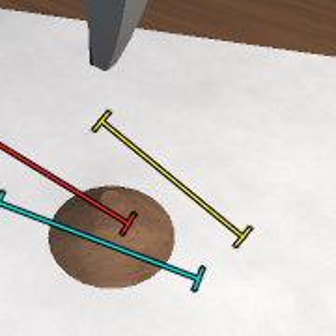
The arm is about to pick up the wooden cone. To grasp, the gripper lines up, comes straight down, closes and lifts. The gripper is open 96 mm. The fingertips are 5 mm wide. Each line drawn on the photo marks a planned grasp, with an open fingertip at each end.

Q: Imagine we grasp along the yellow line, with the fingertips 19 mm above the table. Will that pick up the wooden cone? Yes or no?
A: No
